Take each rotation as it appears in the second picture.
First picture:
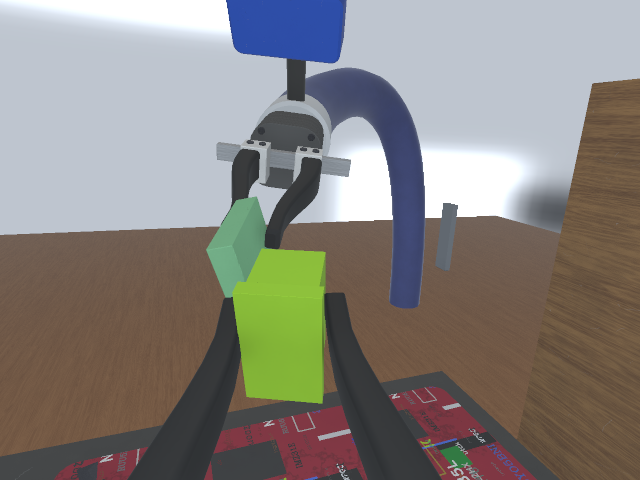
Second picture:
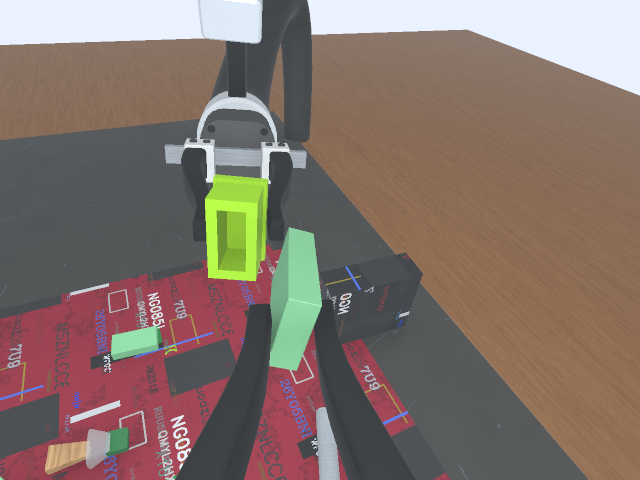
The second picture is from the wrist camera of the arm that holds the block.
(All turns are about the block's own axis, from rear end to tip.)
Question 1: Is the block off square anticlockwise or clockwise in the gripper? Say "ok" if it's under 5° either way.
Clockwise
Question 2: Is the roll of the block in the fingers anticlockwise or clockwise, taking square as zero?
Clockwise
